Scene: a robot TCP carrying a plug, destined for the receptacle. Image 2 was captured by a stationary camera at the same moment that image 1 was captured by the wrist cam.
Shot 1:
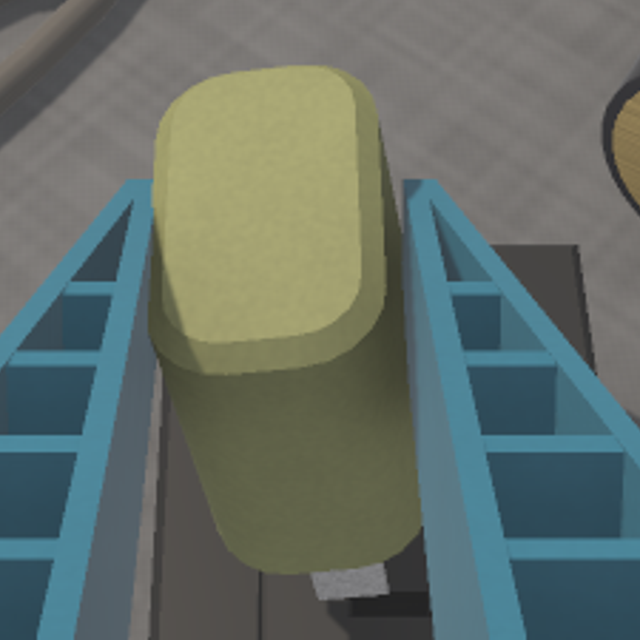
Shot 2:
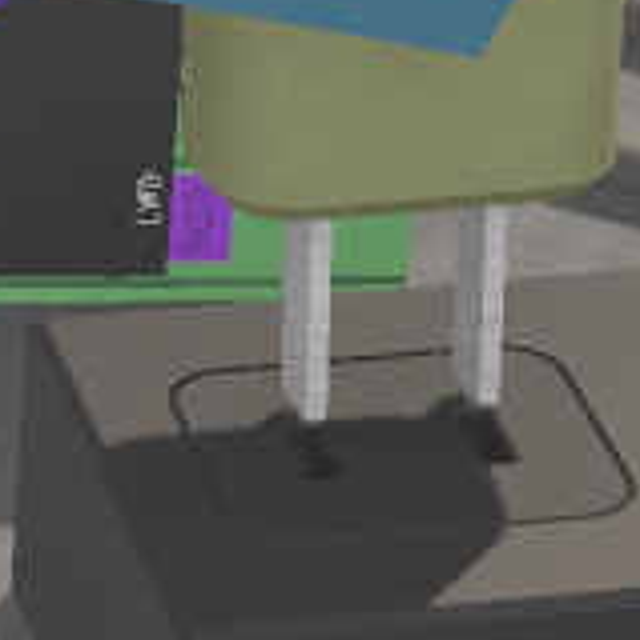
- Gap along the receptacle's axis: 1.5 mm
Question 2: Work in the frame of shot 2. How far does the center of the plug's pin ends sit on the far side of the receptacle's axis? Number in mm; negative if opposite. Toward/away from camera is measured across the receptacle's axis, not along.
+3.2
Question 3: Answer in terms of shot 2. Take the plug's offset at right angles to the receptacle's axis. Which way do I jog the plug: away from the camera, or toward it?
toward
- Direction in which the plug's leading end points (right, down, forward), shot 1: [0.17, 0.75, 0.63]
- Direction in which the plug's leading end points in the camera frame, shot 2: [0.01, 0.91, 0.41]
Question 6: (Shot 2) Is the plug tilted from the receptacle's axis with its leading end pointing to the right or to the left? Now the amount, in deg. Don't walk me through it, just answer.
3.3° right
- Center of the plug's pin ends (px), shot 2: [389, 399]
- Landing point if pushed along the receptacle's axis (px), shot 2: [388, 418]
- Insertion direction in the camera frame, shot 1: [0.00, 0.77, 0.64]
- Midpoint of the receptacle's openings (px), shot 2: [399, 442]
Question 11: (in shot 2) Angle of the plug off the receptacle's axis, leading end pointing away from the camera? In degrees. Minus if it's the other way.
-8.9
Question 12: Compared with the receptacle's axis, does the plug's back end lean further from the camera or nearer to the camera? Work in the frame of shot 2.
Further
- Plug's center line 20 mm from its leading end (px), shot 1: [318, 404]
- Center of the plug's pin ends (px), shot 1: [351, 526]
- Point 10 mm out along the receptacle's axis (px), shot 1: [390, 477]
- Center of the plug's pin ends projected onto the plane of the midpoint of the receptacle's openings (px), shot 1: [351, 535]
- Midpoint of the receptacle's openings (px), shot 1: [387, 536]
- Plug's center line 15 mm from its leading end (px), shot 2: [396, 203]
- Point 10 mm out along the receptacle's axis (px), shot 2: [411, 322]
